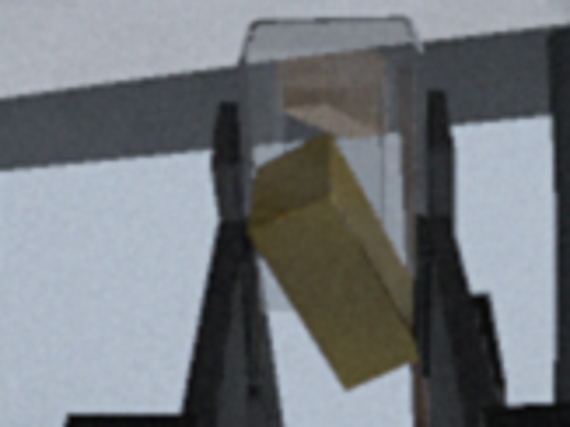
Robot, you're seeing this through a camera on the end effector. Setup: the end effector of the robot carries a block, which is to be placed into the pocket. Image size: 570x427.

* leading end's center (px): [336, 224]
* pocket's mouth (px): [334, 186]
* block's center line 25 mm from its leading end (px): [338, 291]
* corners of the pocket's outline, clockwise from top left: [282, 92], [382, 90], [384, 273], [290, 275]
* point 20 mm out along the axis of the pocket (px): [336, 233]
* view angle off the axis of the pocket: 22.9°
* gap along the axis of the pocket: 4.9 mm
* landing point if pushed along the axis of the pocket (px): [335, 213]
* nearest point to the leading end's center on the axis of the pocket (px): [335, 196]
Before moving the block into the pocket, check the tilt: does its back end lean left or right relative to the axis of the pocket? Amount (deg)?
0.0°
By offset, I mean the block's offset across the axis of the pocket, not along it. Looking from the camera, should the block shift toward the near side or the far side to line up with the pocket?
Near side
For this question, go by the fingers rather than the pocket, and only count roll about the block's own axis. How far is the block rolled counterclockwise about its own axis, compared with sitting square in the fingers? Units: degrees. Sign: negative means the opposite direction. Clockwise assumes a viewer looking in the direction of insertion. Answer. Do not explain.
25.9
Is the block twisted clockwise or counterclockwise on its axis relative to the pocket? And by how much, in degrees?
counterclockwise, 25.9°
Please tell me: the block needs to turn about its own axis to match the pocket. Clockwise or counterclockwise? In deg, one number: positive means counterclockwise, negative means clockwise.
-25.9
